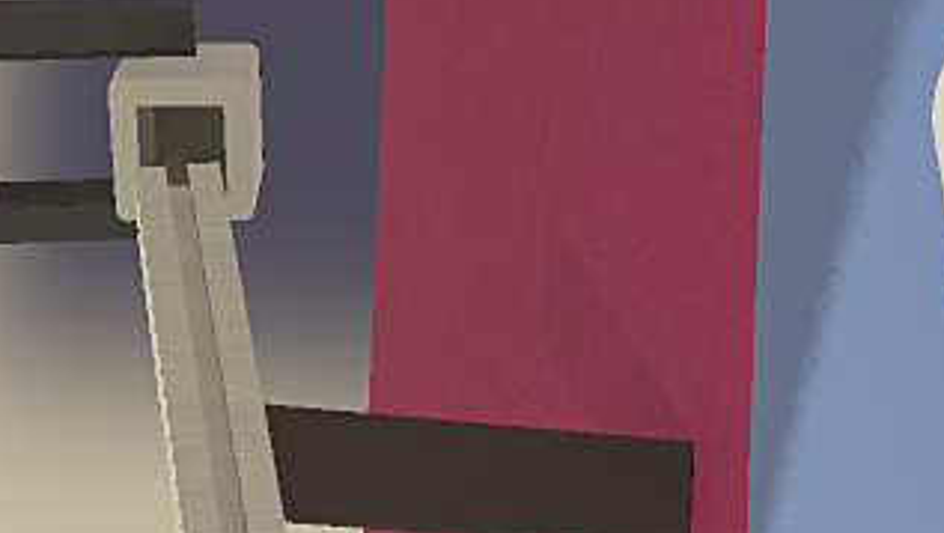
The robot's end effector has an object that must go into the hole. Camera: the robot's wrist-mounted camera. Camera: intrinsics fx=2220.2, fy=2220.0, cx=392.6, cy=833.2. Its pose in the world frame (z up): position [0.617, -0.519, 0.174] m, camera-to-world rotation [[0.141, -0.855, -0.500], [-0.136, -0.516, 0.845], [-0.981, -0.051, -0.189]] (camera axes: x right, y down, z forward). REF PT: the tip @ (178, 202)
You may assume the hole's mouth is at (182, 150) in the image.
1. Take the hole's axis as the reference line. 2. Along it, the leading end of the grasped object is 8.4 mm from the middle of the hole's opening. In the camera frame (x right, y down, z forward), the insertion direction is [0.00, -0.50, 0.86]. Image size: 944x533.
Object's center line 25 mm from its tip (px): (198, 330)
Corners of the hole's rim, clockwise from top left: (135, 106), (223, 105), (227, 194), (141, 195)
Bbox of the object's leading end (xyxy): [132, 162, 222, 242]
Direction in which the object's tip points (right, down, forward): [-0.15, -0.75, 0.65]
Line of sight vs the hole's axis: 14°
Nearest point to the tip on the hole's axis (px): (175, 168)
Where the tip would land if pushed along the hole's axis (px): (184, 184)
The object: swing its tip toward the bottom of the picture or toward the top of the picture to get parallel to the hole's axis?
Down
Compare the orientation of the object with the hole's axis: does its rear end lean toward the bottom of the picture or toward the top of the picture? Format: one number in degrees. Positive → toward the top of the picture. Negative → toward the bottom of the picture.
-19
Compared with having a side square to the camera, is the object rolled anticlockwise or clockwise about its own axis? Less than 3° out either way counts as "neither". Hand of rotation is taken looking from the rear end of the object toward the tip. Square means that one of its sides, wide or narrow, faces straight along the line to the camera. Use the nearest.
Clockwise
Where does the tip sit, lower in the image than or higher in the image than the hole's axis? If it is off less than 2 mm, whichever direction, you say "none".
Lower
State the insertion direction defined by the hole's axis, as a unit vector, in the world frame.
[0.00, 0.99, -0.14]
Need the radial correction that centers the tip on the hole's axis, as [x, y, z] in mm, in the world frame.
[4.0, 0.1, 0.7]
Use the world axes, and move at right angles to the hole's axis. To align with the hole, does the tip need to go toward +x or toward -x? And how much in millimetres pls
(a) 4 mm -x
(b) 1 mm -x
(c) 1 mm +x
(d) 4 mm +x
d
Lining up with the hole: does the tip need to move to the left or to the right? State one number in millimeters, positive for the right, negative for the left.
0
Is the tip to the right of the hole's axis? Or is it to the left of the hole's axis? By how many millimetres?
0 mm
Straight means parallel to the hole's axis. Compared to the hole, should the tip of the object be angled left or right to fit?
Right.
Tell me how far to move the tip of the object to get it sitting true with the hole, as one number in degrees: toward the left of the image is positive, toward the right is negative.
-9°
